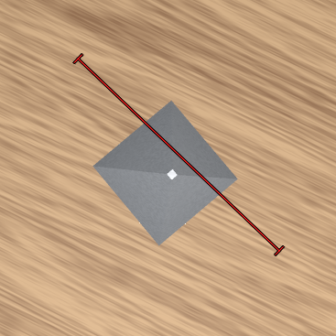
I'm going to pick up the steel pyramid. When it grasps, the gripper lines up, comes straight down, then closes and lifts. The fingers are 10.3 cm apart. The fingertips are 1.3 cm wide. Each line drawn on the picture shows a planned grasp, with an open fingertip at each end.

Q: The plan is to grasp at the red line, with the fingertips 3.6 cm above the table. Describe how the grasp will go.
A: The fingers miss it, and close on air.
